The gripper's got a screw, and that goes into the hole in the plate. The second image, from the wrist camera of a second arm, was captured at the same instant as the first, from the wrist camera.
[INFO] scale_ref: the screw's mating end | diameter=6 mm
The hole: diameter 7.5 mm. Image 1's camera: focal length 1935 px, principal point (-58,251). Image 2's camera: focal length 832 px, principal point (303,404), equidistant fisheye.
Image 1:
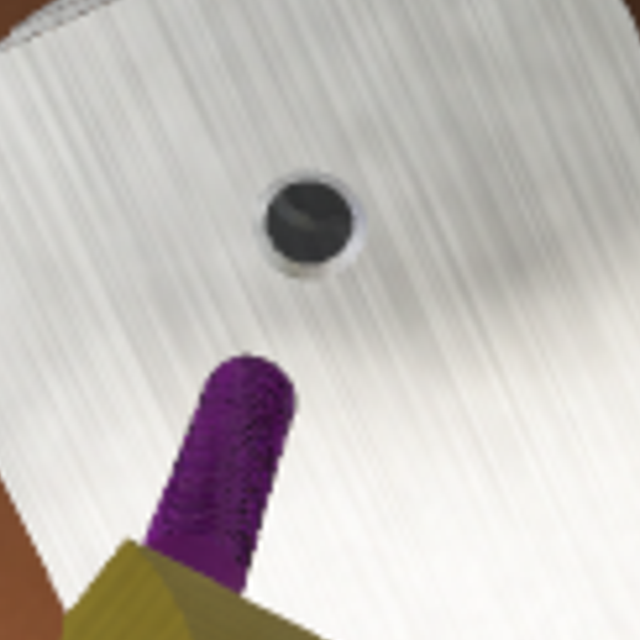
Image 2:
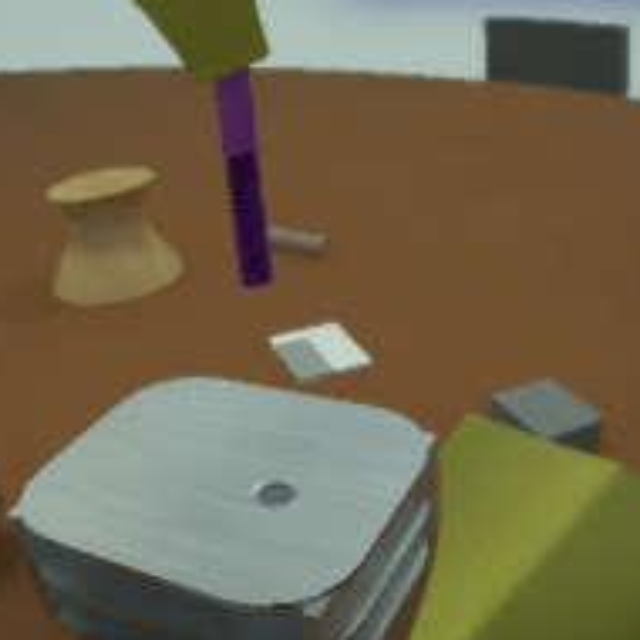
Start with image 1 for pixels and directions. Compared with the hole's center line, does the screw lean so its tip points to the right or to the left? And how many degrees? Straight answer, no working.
Right, 2 deg

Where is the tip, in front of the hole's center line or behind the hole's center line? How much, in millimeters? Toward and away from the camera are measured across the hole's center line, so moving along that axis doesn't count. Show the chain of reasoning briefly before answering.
Image 1: tip at (250,395), hole at (308,225)
Image 2: tip at (257,282), hole at (275,490)
Let g be the gap along the axis, d the offset away from image 1's camera, and s the offset to the right in image 1
s ≈ -1.0 mm
In image 1 it looks 11.3 mm out along the axis: 0.29 g + 0.96 d + 0.01 s = 11.3
In image 2 it looks 35.0 mm out along the axis: 0.8 g + 0.56 d - 0.2 s = 35.0
Solving: g = 44.7 mm, d = -1.7 mm
Final answer: In front, 1.7 mm

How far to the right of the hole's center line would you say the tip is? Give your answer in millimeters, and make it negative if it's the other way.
-1.0

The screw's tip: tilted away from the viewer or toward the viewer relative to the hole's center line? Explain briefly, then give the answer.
If it were straight, the screw would be seen about 22° from end-on
It's seen about 27° from end-on
Its back end leans 27 - 22 = 5° away from the viewer, so its tip points toward the viewer
Final answer: Toward

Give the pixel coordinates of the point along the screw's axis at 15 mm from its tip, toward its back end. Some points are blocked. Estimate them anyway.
(211,511)

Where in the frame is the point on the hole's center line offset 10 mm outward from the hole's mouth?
(299,261)

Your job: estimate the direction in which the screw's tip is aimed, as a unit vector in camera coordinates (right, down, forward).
[0.29, -0.37, 0.88]

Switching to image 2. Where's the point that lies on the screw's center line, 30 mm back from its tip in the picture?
(235,105)

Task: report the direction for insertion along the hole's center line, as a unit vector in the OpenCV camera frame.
[0.09, 0.85, 0.51]

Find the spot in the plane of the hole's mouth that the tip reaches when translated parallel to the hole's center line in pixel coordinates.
(283,493)

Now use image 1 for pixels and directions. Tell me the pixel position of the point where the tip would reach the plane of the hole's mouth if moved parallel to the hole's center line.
(301,204)

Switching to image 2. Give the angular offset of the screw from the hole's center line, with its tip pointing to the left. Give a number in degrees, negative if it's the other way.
0
